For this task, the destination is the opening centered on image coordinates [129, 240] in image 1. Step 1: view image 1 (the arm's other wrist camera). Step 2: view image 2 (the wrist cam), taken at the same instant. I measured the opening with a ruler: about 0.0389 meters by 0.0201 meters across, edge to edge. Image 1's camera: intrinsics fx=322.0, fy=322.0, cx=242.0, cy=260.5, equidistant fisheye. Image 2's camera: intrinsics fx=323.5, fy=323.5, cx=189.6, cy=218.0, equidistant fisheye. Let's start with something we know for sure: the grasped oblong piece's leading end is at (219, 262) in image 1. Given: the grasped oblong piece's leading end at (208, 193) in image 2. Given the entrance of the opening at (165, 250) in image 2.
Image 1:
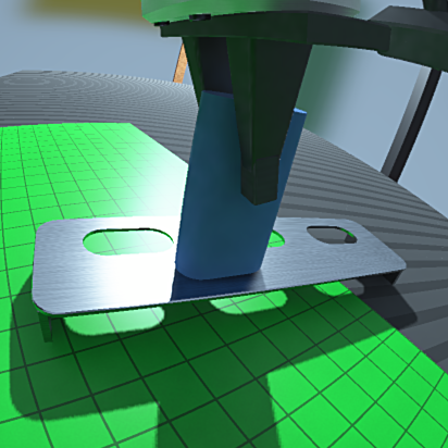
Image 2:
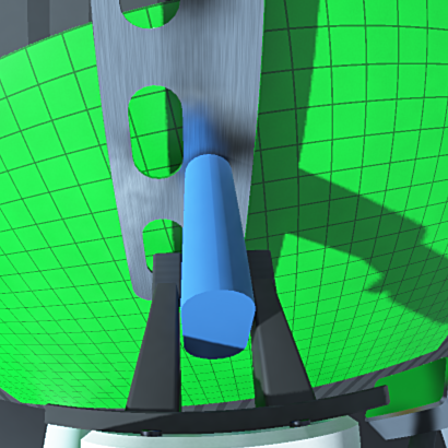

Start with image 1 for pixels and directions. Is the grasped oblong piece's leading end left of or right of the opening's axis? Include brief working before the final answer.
Tip at (219, 262), opening at (129, 240)
Gap along the axis ≈ 0.9 mm
Pushed straight in, it lands at (218, 264)
Its miss has a component of 93.3 px right
Scale that way ≈ 2.45 px/mm
Offset = 93.3 / 2.45 = 38.1 mm
So: Right
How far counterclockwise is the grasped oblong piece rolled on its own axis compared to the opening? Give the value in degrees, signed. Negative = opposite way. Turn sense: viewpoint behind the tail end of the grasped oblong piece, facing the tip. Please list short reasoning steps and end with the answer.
Across its tip, its midline runs from (176, 267) to (257, 257)
Matched to the opening, that would run from (175, 267) to (258, 258)
So it's rolled about 1° counterclockwise
So: 1
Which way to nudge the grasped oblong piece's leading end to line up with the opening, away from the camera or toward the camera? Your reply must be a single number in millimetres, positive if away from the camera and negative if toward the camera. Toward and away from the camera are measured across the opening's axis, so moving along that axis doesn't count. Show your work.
Image 1: tip at (219, 262), opening at (129, 240)
Image 2: tip at (208, 193), opening at (165, 250)
Let g be the gap along the axis, d the offset away from image 1's camera, and s the offset to the right in image 1
s ≈ 38.0 mm
In image 1 it looks -5.5 mm out along the axis: 0.84 g + 0.53 d - 0.09 s = -5.5
In image 2 it looks 16.5 mm across the axis (right is positive): -0.96 d + 0.29 s = 16.5
Solving: g = 1.1 mm, d = -5.7 mm
So: 5.7
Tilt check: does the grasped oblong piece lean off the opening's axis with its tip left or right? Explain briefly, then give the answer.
Tip at (219, 262)
30 mm back along its center line: (235, 193)
If it were straight, that would be at (238, 194)
The difference has a component of 3.7 px left
At about 2.76 px/mm, that's 3.7 / 2.76 = 1.3 mm
Its tail end leans asin(1.3 / 30) = 2° that way, so its tip points right
So: Right
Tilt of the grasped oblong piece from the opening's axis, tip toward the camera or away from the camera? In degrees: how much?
0 degrees
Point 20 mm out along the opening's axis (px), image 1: (133, 196)
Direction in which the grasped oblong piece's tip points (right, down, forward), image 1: [-0.22, 0.82, 0.53]
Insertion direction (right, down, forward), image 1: [-0.26, 0.81, 0.53]
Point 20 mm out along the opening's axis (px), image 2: (163, 282)
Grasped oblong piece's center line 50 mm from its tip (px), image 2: (214, 290)
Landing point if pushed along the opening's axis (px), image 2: (208, 192)
